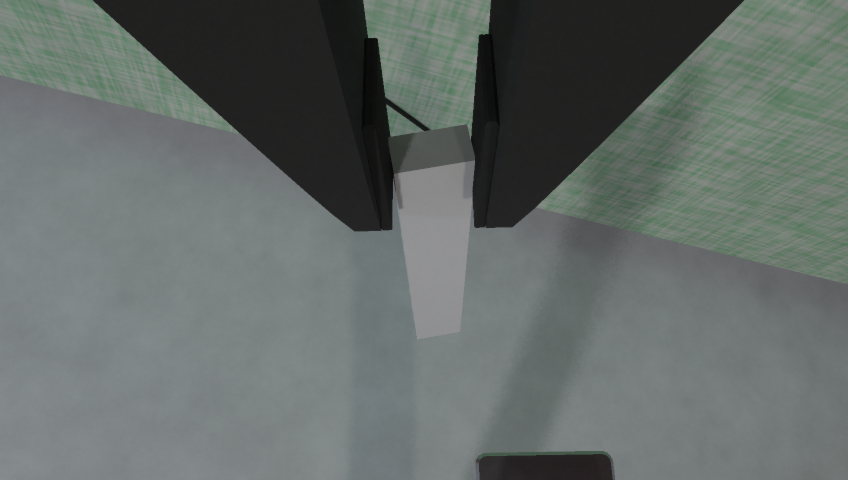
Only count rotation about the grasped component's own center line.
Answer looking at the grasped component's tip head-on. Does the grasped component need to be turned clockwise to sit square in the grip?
No
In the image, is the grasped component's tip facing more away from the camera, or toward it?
Away
